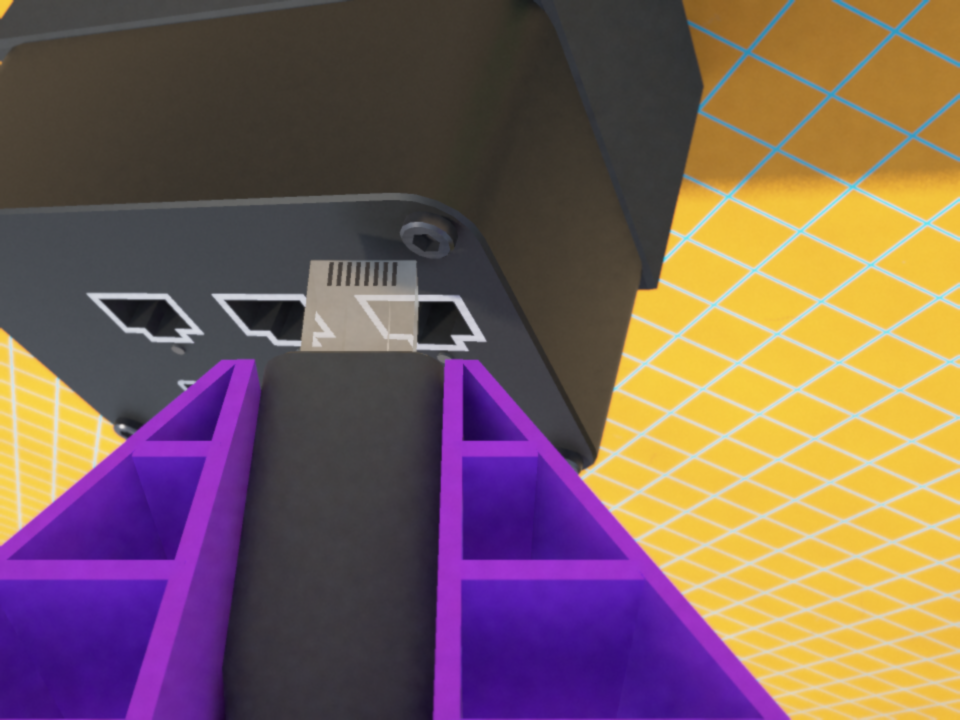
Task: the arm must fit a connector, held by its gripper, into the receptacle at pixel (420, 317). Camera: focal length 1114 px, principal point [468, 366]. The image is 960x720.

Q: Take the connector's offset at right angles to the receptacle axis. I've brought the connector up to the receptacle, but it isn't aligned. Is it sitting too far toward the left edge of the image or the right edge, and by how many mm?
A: The left edge, 7.6 mm
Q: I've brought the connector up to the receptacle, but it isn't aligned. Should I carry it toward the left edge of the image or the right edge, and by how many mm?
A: The right edge, 7.6 mm
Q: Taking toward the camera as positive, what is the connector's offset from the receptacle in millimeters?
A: 10.4 mm
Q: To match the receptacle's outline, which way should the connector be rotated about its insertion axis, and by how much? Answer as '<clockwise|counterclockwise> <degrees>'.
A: counterclockwise 20
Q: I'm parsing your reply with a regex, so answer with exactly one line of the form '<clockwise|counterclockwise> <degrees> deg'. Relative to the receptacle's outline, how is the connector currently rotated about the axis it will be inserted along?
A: clockwise 20 deg
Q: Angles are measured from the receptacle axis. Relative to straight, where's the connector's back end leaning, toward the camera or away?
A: It's leaning toward the camera.
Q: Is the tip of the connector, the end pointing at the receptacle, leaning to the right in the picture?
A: No
